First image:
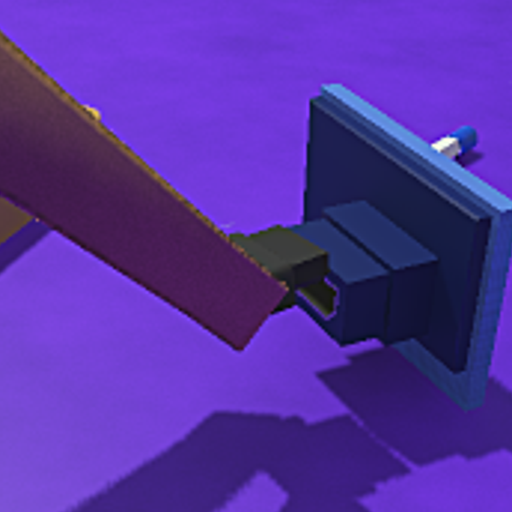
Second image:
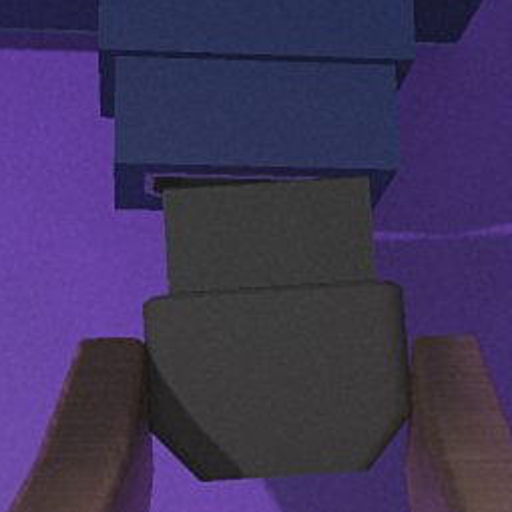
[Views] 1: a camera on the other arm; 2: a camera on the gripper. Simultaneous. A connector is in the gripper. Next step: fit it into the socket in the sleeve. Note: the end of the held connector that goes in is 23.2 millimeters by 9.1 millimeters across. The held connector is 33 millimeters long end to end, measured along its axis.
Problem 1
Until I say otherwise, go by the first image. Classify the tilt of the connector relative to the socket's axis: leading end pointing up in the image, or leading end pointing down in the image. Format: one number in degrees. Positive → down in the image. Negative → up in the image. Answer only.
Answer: -6

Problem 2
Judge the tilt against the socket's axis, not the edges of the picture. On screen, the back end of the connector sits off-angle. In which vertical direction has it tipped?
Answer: Down
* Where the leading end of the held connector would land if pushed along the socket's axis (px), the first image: (316, 251)
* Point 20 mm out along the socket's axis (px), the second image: (251, 350)
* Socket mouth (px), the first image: (312, 286)
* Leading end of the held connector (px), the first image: (305, 253)

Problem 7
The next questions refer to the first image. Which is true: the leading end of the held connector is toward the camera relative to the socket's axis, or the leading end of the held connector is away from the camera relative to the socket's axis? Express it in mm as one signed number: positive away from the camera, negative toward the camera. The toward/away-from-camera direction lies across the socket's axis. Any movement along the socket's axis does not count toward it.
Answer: -7
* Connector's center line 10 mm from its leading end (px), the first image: (273, 265)

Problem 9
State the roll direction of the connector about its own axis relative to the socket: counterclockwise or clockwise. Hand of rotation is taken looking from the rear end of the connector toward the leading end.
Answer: Counterclockwise

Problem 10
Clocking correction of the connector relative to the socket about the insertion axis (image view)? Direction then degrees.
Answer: CW 6 deg
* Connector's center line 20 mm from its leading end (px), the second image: (277, 362)

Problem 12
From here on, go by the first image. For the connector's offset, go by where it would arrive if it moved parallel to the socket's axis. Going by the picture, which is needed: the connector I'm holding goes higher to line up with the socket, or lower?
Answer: lower

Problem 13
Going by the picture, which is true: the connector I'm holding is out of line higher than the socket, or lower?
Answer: higher
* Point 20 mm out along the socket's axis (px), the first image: (246, 302)
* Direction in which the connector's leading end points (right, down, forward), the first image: [0.82, -0.39, 0.41]
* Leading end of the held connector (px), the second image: (265, 189)
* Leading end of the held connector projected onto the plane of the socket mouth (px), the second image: (265, 162)
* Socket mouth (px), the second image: (250, 190)

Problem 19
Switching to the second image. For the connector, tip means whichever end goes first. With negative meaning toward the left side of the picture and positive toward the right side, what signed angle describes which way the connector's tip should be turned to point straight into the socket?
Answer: +3°

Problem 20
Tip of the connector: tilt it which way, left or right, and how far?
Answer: 3° to the right

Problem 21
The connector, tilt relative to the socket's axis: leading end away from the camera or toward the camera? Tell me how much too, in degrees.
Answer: Toward, 6°

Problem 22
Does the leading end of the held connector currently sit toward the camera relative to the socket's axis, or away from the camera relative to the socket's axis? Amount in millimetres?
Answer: Toward, 11 mm

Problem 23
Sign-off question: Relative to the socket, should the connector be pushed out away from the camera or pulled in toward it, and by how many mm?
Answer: Out away from the camera, 11 mm

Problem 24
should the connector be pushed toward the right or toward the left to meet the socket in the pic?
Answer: toward the left
